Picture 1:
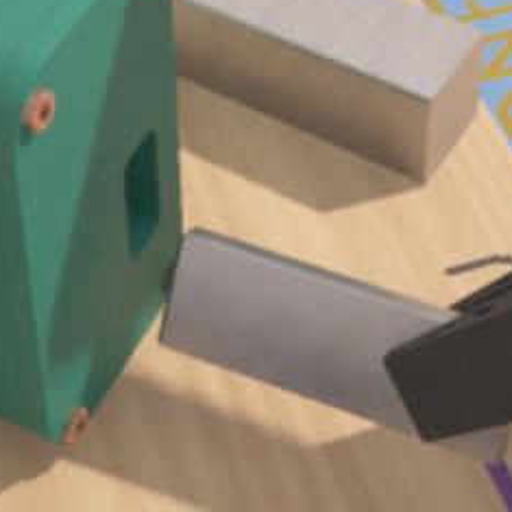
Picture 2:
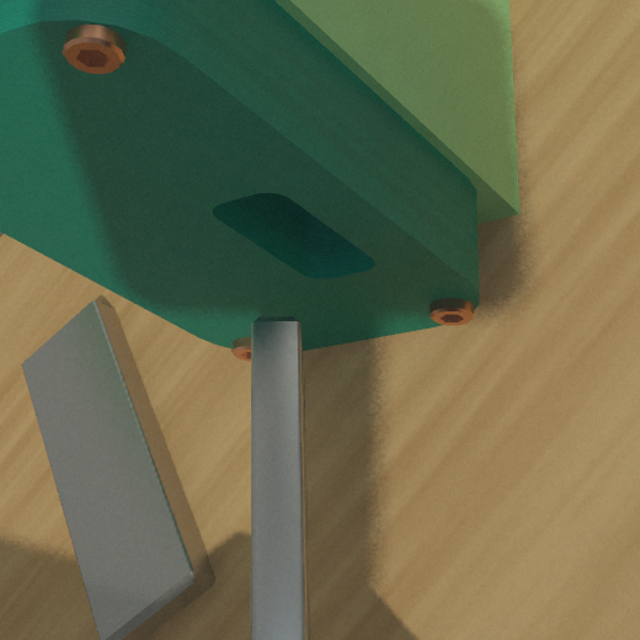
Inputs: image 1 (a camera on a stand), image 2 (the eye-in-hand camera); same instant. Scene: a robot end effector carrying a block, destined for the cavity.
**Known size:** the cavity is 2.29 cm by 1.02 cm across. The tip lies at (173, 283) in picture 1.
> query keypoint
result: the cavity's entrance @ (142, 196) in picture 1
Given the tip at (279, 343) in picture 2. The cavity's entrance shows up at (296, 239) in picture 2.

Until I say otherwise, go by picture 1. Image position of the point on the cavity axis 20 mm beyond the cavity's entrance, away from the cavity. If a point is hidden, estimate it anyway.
(258, 239)
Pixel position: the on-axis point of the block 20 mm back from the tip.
(294, 325)
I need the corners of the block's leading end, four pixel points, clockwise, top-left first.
(179, 235), (189, 228), (166, 331), (156, 339)
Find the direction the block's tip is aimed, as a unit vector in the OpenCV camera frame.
[-0.92, -0.24, 0.31]
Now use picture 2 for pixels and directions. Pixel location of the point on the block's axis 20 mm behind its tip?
(280, 509)
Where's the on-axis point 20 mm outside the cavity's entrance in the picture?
(287, 403)
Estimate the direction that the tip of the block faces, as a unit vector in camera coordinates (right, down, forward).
[0.01, -0.86, 0.50]
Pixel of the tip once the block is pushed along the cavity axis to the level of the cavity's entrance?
(283, 275)
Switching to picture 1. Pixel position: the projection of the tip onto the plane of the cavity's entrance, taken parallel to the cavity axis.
(121, 263)
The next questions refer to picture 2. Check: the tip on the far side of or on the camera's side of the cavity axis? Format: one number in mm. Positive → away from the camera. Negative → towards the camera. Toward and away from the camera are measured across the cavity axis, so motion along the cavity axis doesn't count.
+10.8
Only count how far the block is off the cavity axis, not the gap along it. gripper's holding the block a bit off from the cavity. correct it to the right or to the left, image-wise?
to the right
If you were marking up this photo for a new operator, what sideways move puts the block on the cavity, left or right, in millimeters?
Right, 1.3 mm
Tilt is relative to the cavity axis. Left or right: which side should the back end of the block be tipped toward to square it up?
Left
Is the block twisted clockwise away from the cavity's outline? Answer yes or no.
Yes
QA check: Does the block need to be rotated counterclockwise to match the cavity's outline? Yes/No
Yes
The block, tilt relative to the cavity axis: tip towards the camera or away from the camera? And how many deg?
away, 1.1°
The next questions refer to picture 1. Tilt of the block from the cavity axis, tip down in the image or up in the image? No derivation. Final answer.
down
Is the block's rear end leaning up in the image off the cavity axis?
yes
